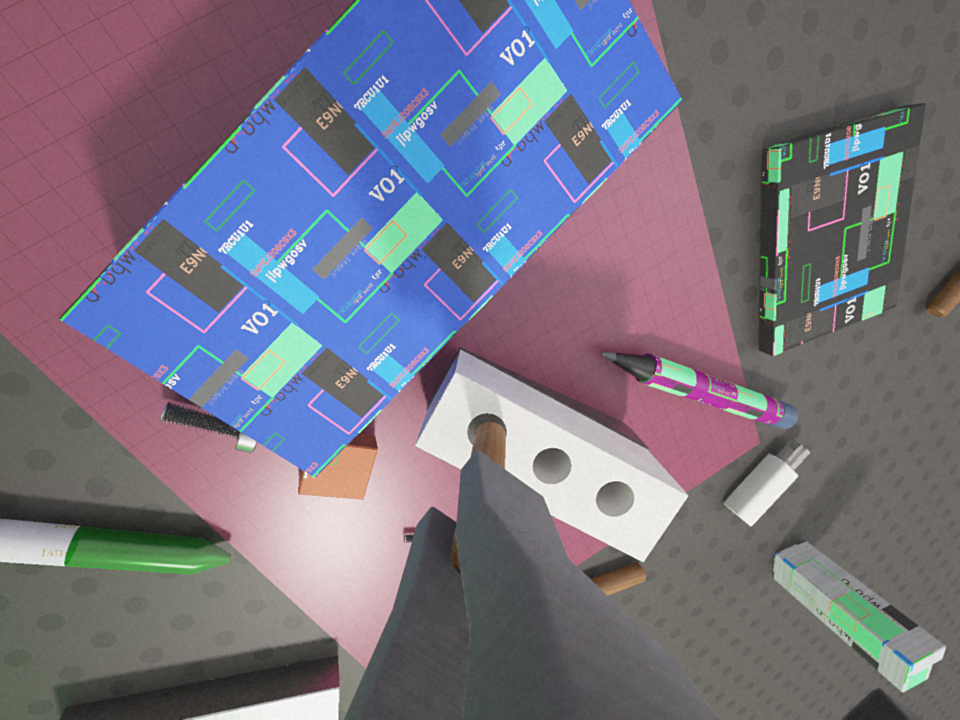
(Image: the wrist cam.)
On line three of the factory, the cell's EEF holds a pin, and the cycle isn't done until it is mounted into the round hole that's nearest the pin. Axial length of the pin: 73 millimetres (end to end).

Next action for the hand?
Tilt the pin's back end 4 degrees right, pivoting on its tip. Shift the pin 1 mm left. Then slide it straight in.
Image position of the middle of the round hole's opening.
(487, 432)
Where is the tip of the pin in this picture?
(490, 435)
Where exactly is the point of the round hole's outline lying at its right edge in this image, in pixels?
(507, 431)
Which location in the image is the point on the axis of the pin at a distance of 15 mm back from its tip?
(488, 451)
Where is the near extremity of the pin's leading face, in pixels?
(489, 424)
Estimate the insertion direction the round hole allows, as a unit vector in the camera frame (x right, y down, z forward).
[0.00, -0.19, 0.98]
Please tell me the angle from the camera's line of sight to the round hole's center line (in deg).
20 degrees
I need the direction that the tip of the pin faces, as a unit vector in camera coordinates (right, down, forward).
[0.06, -0.20, 0.98]
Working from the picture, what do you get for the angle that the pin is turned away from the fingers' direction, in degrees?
4 degrees
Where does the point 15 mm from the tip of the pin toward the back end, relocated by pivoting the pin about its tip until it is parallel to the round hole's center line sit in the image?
(491, 451)
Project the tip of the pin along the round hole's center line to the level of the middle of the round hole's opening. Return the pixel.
(490, 434)
